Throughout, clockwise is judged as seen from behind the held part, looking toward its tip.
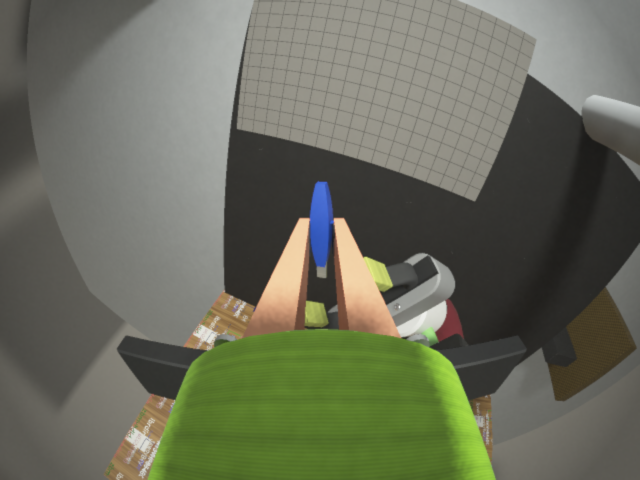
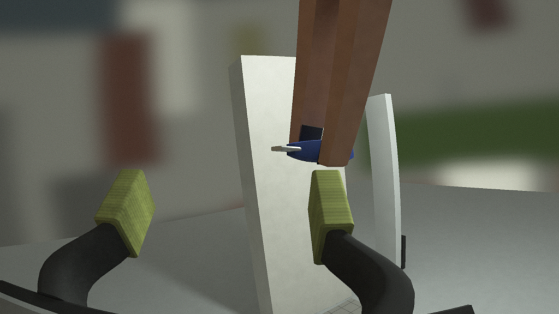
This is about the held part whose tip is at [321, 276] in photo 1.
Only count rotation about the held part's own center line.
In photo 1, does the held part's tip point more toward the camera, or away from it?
Away
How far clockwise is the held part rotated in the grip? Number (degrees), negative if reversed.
16
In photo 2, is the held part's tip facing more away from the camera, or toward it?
Toward
